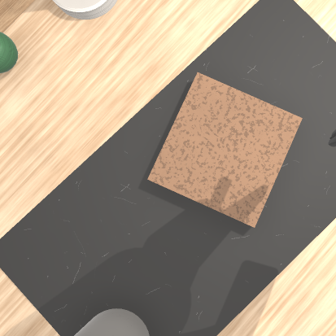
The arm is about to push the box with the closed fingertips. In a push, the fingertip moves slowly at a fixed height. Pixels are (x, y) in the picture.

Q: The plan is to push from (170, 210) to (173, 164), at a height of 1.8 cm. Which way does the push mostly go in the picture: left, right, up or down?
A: up

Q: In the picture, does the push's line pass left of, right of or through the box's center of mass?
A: Left of it

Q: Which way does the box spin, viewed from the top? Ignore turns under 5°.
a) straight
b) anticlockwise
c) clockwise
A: c
